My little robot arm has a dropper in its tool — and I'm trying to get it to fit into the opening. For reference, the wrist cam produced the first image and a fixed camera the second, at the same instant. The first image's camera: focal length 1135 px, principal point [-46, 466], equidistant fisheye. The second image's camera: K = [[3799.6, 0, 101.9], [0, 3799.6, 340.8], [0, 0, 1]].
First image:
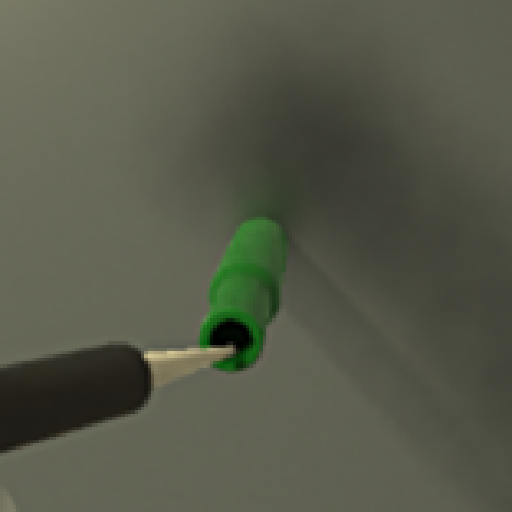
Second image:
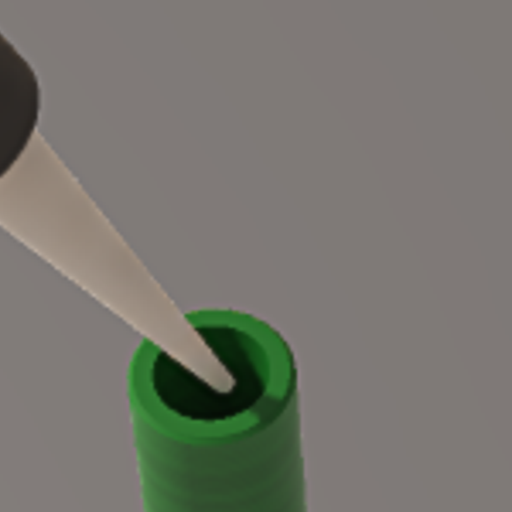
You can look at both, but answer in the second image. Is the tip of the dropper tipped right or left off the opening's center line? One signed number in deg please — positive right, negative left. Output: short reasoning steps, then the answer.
Tip at [224, 384]
20 mm back along its center line: [85, 247]
If it were straight, that would be at [205, 195]
The difference has a component of 124.9 px left
At about 16.07 px/mm, that's 124.9 / 16.07 = 7.8 mm
Its tail end leans asin(7.8 / 20) = 23° that way, so its tip points right
Final answer: +23
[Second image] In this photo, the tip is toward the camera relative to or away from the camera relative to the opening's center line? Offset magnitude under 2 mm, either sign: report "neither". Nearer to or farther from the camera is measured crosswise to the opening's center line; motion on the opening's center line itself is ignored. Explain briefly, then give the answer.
The second image: tip at [224, 384], opening at [211, 372]
The first image: tip at [232, 350], opening at [231, 341]
Let g be the gap along the axis, d the offset away from the second image's camera, and s the offset to the right in the second image
s ≈ 0.8 mm
In the second image it looks -0.9 mm out along the axis: 0.59 g + 0.81 d = -0.9
In the first image it looks 1.5 mm out along the axis: 0.22 g - 0.97 d + 0.13 s = 1.5
Solving: g = 0.3 mm, d = -1.4 mm
Final answer: neither
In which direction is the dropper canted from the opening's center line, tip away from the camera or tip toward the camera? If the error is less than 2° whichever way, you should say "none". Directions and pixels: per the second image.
Away
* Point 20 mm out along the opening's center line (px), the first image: [222, 368]
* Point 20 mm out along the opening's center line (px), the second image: [191, 183]
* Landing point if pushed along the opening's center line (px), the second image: [225, 387]
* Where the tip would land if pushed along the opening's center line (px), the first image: [232, 350]
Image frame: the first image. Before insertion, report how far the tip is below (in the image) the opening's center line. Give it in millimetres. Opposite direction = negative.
+1.6
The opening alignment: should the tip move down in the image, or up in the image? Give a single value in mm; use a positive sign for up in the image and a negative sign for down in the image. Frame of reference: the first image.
+1.6
